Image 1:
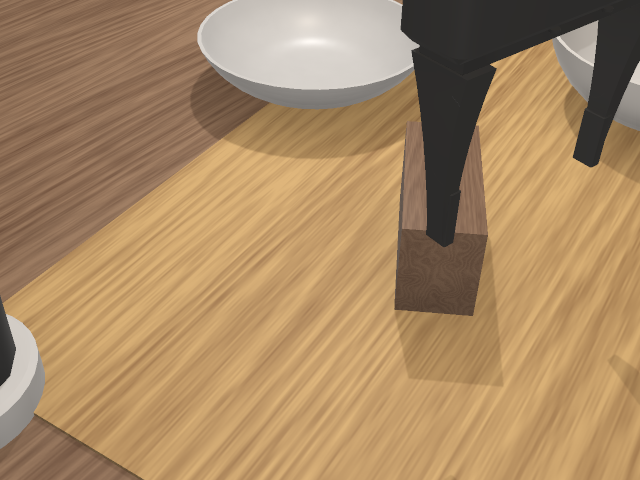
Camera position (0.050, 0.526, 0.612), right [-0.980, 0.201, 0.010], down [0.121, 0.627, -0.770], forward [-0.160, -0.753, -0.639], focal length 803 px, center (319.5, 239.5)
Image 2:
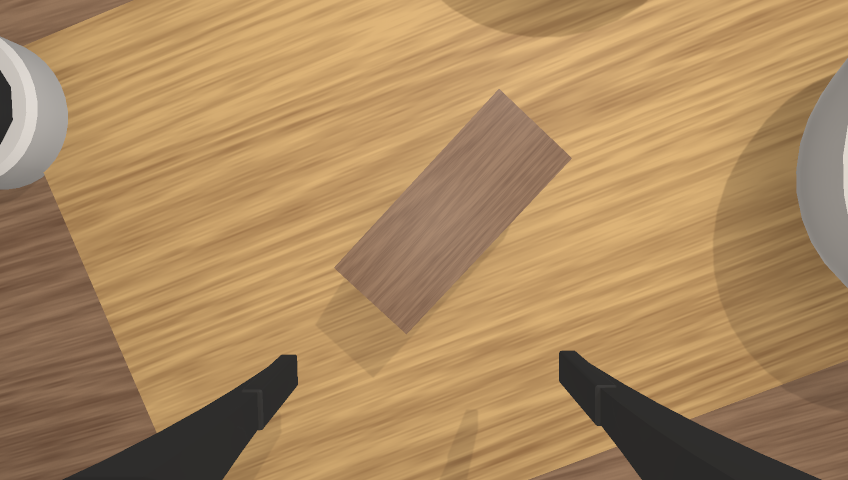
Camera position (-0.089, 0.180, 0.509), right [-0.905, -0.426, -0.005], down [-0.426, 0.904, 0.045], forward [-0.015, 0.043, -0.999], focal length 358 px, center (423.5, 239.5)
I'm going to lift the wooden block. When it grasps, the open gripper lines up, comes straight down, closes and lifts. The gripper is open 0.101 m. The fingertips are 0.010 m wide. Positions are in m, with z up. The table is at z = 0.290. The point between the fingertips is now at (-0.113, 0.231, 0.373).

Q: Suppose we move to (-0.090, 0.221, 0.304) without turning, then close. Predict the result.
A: It slips out as the fingers close.

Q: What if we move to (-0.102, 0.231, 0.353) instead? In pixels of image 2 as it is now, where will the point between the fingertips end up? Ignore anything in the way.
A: (403, 338)

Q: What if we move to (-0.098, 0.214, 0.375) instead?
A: (410, 315)

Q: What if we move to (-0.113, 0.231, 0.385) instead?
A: (428, 382)

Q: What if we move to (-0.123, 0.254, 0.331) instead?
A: (424, 384)

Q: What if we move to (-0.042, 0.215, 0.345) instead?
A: (303, 248)

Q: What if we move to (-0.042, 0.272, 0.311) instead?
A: (281, 336)

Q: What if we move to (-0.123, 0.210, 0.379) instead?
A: (477, 337)
